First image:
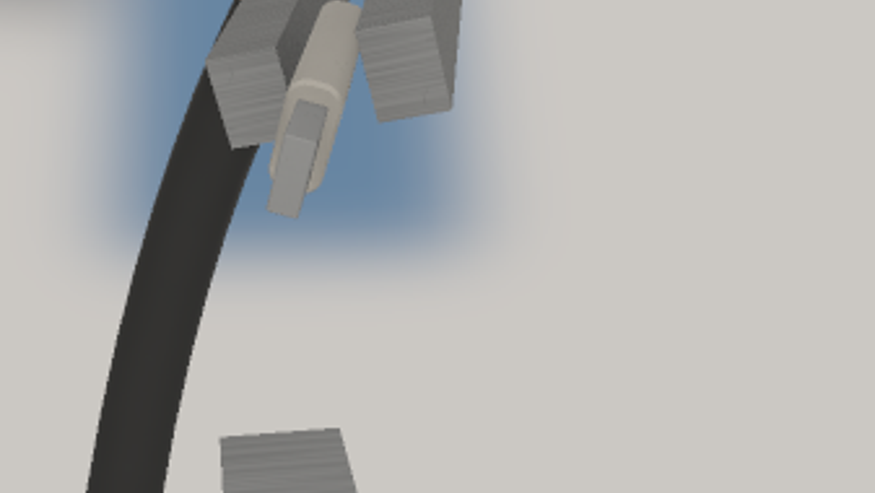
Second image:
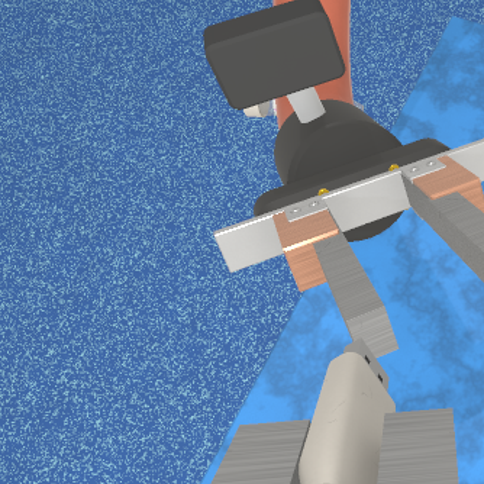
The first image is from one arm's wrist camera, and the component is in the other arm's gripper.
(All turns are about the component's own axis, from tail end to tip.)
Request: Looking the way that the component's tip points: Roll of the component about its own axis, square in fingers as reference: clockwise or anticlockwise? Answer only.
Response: Anticlockwise
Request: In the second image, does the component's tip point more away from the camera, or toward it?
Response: Away
